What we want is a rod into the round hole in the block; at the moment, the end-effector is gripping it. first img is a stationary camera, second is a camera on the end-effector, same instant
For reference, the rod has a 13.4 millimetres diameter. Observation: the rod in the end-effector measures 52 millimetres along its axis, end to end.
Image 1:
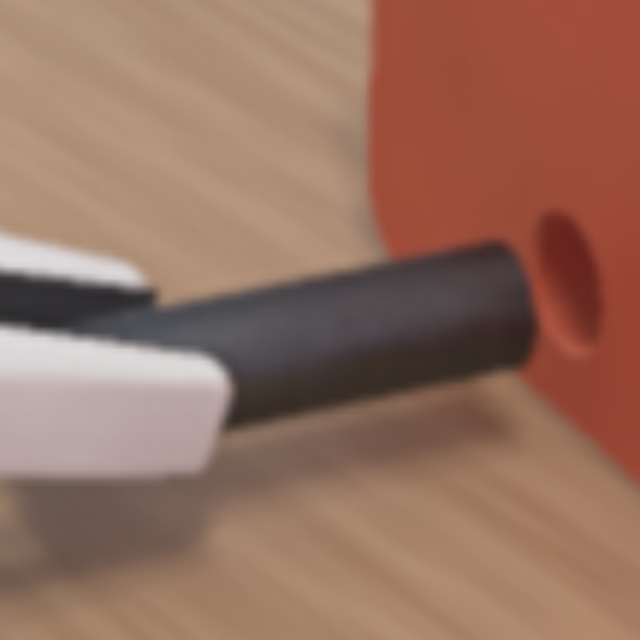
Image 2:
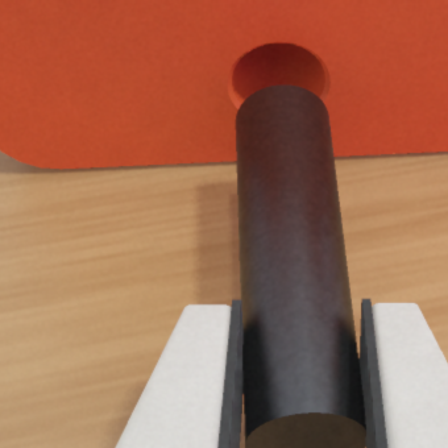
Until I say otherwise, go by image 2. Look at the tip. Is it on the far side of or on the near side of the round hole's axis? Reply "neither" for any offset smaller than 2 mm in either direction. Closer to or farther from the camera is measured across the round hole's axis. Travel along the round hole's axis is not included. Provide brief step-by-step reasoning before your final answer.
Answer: Image 2: tip at (282, 122), round hole at (279, 84)
Image 1: tip at (506, 304), round hole at (565, 282)
Let g be the gap along the axis, d the offset away from image 2's camera, and s the offset to the right in image 2
s ≈ 0.1 mm
In image 2 it looks 5.2 mm out along the axis: 0.63 g + 0.77 d = 5.2
In image 1 it looks 0.9 mm across the axis (down is positive): 0.88 d + 0.47 s = 0.9
Solving: g = 7.1 mm, d = 1.0 mm
So: neither
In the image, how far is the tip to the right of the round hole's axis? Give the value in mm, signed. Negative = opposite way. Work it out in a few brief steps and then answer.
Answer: Tip at (282, 122), round hole at (279, 84)
Gap along the axis ≈ 7.0 mm
Pushed straight in, it lands at (280, 90)
Its miss has a component of 0.6 px right
Scale that way ≈ 6.83 px/mm
Offset = 0.6 / 6.83 = 0.1 mm
So: 0.1
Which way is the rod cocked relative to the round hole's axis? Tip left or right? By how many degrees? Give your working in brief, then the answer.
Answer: Tip at (282, 122)
50 mm back along its center line: (306, 431)
If it were straight, that would be at (307, 431)
The difference has a component of 0.9 px left
At about 9.14 px/mm, that's 0.9 / 9.14 = 0.1 mm
Its back end leans asin(0.1 / 50) = 0° that way
So: 0°
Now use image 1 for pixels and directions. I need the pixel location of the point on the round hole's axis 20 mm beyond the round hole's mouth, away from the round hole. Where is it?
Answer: (392, 319)
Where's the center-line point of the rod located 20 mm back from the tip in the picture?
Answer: (329, 341)
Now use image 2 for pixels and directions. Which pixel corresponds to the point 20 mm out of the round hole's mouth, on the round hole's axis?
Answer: (286, 183)
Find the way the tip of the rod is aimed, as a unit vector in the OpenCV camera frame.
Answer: [-0.08, -0.80, 0.59]
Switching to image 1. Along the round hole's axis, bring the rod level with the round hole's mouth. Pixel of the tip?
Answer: (566, 291)
